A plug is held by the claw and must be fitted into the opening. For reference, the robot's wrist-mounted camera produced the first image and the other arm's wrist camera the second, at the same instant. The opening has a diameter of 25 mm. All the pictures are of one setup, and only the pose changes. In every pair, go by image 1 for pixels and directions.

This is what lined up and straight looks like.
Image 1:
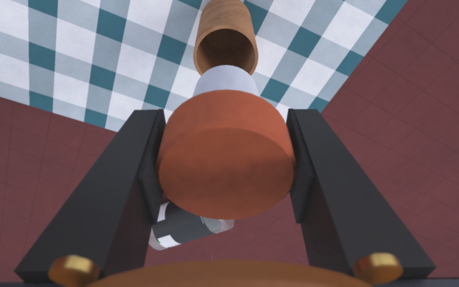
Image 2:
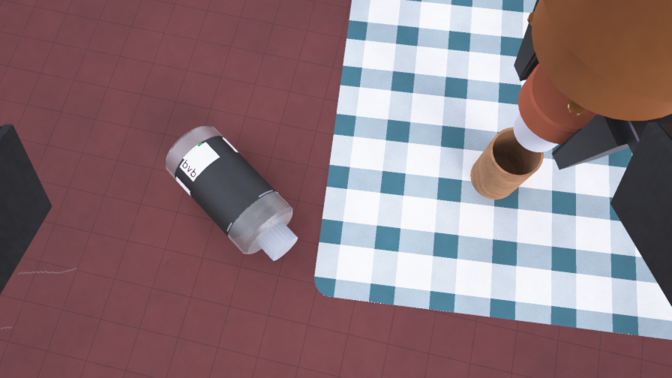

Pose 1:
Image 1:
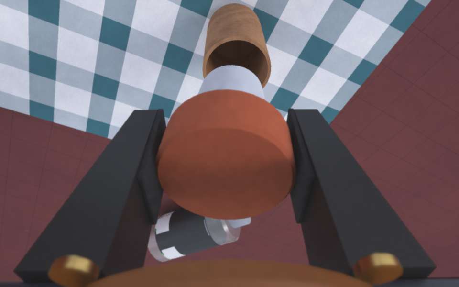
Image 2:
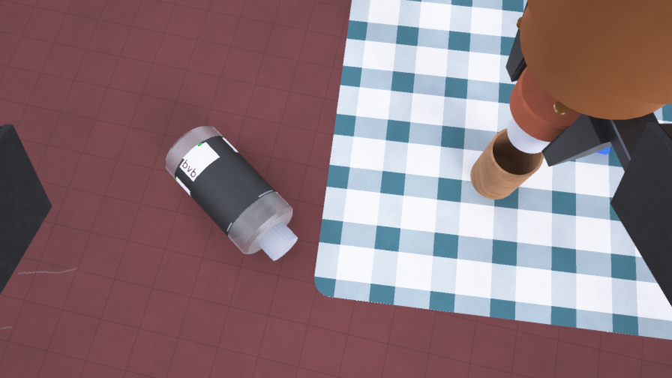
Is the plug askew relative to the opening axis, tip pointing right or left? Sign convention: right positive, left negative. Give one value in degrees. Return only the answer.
3

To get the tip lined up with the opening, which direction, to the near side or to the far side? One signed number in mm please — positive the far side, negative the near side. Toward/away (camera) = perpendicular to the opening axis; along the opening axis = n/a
1.1

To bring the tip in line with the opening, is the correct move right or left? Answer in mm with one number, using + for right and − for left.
2.4

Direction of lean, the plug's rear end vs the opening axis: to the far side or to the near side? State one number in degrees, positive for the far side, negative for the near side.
0

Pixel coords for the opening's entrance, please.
(236, 70)

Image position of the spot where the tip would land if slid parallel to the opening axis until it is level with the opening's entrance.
(230, 68)

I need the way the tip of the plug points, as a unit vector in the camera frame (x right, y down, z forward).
[0.05, -0.65, 0.76]
